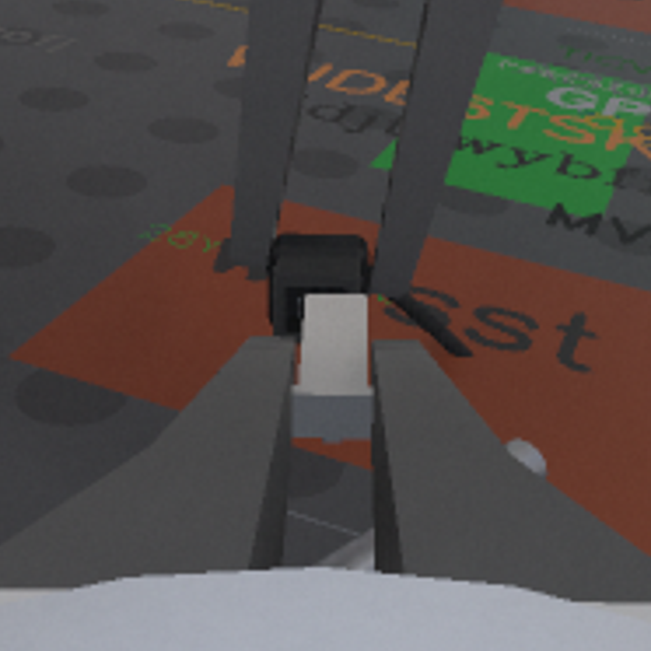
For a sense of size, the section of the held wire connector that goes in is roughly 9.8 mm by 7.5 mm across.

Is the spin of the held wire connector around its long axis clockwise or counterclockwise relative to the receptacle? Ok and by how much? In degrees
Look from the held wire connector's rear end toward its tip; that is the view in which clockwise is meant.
0°

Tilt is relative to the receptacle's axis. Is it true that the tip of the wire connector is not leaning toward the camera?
No
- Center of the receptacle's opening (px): (316, 310)
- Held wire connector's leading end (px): (336, 312)
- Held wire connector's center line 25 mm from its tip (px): (332, 413)
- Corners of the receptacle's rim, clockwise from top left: (285, 286), (348, 287), (346, 333), (285, 332)
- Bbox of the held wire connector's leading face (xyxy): [305, 292, 367, 332]
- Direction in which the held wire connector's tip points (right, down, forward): [0.02, -0.59, 0.81]
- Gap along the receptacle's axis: 3.3 mm
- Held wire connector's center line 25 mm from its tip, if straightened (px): (334, 364)
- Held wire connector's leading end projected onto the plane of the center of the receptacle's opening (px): (336, 306)
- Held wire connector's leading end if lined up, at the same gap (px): (316, 316)
